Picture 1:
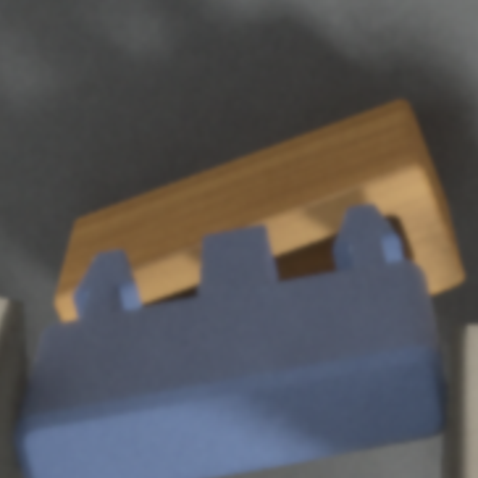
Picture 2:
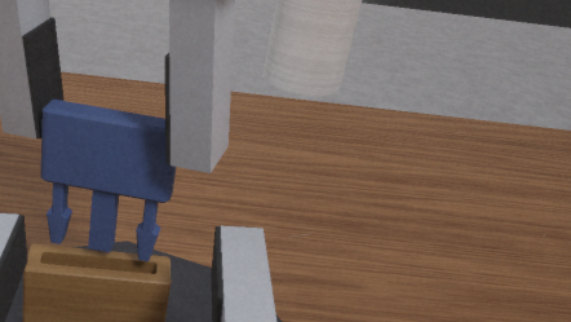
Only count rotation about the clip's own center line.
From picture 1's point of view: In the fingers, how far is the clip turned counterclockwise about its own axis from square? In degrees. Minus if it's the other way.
13
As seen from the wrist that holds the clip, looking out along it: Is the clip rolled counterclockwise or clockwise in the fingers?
counterclockwise
